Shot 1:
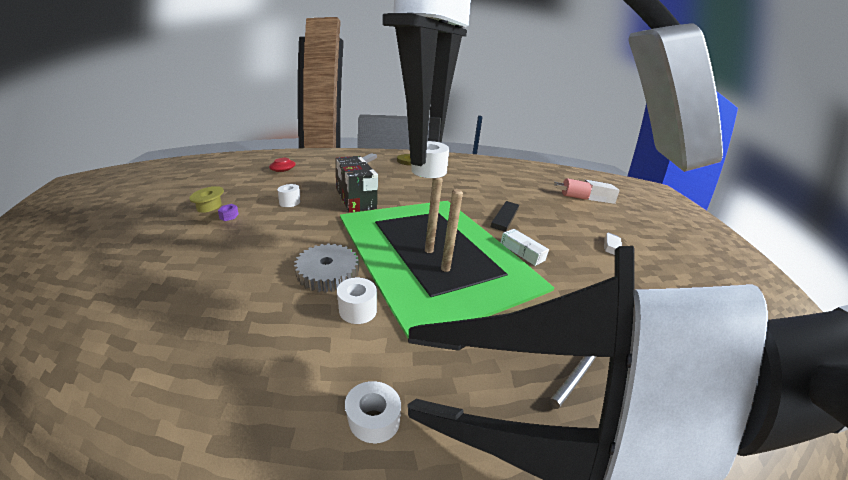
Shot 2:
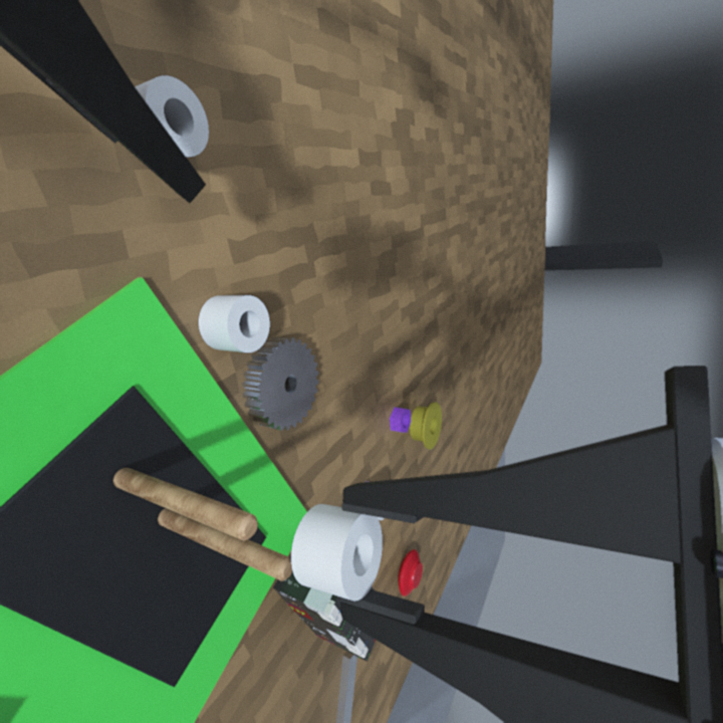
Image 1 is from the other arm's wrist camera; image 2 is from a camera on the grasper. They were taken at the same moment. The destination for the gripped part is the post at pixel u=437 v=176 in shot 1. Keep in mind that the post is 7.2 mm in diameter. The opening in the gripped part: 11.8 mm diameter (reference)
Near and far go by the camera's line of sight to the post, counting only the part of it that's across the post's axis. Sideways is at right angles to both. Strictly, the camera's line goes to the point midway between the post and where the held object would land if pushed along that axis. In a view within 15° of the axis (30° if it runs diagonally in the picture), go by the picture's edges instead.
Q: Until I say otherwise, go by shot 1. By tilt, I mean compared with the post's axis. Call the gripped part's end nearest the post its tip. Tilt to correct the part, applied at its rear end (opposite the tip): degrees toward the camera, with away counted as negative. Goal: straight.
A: -6.2°
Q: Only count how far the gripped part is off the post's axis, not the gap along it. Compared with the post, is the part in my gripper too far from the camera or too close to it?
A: It's too close to the camera.
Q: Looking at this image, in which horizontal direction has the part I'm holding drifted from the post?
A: To the left.
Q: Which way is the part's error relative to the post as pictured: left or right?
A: Left
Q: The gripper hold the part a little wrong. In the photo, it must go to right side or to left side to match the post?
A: Right side
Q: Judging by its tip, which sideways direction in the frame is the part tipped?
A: Right
